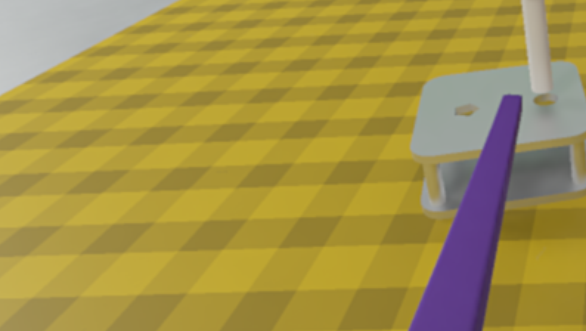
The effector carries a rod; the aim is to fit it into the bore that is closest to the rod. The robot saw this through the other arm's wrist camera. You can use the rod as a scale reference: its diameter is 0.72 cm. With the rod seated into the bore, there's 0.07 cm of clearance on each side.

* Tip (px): (542, 88)
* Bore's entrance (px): (545, 99)
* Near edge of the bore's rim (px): (546, 105)
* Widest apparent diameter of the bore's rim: 26 px
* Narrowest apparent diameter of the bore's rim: 12 px
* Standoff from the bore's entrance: 4.4 mm
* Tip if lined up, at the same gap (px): (544, 87)
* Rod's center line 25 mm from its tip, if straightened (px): (535, 19)
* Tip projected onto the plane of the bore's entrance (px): (543, 99)
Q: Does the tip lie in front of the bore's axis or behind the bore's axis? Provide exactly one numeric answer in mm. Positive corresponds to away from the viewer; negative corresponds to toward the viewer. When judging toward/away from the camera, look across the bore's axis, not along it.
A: -0.1
